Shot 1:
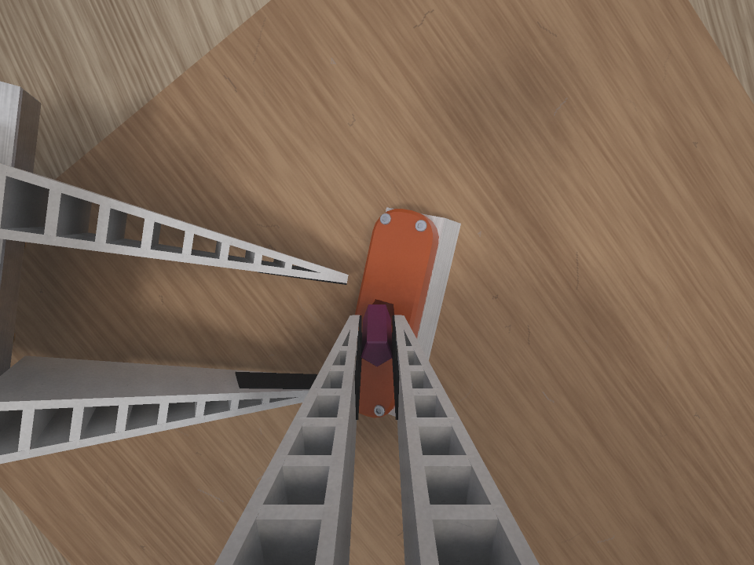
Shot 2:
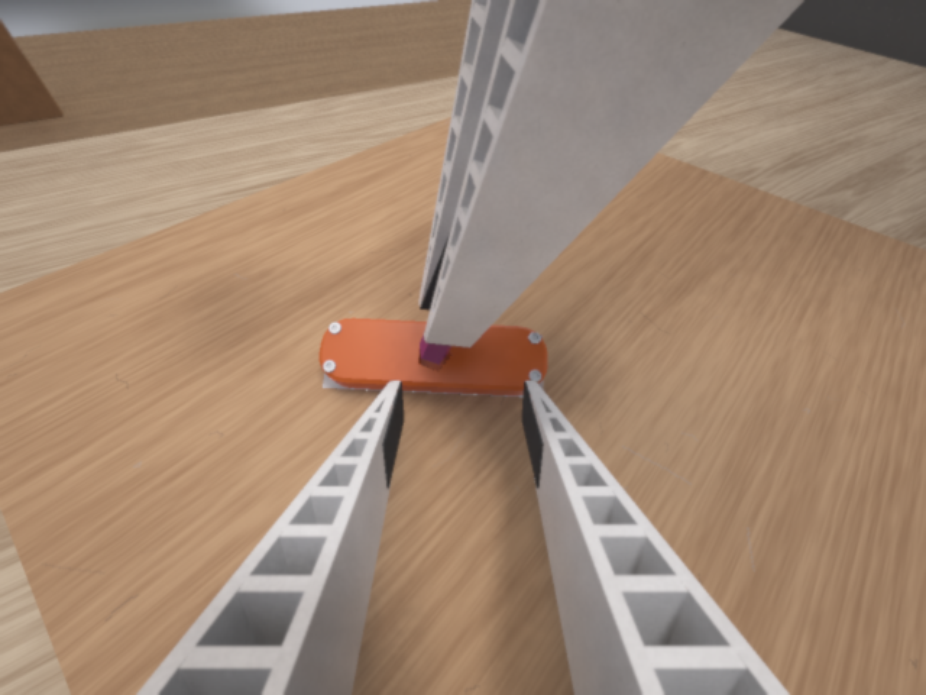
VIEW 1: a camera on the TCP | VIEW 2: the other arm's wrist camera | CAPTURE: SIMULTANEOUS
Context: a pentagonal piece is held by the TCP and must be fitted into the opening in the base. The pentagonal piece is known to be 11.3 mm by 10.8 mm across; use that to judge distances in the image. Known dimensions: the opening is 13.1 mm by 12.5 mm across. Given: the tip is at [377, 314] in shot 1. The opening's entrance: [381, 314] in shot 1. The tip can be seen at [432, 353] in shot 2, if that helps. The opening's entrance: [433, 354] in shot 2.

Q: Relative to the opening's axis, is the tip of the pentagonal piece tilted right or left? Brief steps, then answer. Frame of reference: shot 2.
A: Tip at [432, 353]
10 mm back along its center line: [440, 335]
If it were straight, that would be at [430, 345]
The difference has a component of 11.2 px right
At about 2.8 px/mm, that's 11.2 / 2.8 = 4.0 mm
Its tail end leans asin(4.0 / 10) = 24° that way, so its tip points left
Final answer: left
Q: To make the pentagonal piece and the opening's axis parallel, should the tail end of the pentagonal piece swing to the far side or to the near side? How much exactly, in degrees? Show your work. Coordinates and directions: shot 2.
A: Tip at [432, 353]
10 mm back along its center line: [440, 335]
If it were straight, that would be at [430, 345]
The difference has a component of 9.1 px to the far side
At about 2.65 px/mm, that's 9.1 / 2.65 = 3.4 mm
Its tail end leans asin(3.4 / 10) = 20° that way, so its tip points to the near side
Final answer: near side, 20 degrees
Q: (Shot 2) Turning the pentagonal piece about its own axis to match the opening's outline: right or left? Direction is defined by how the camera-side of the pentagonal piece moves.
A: left
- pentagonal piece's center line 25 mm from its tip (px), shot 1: [377, 349]
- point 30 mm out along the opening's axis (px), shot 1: [349, 323]
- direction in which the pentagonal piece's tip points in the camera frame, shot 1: [0.00, -0.42, 0.91]
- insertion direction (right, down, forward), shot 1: [0.37, -0.02, 0.93]
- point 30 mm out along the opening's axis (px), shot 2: [429, 327]
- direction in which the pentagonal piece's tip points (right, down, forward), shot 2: [-0.35, 0.64, 0.68]
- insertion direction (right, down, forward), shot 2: [-0.02, 0.30, 0.95]
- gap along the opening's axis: 3.6 mm
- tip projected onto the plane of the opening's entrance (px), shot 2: [432, 355]
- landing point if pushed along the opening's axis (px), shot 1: [380, 313]
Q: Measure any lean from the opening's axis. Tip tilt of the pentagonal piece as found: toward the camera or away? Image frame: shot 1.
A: As found, the tip is tilted 14° away from the camera.
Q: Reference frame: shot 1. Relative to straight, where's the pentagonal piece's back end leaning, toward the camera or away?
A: It's leaning toward the camera.
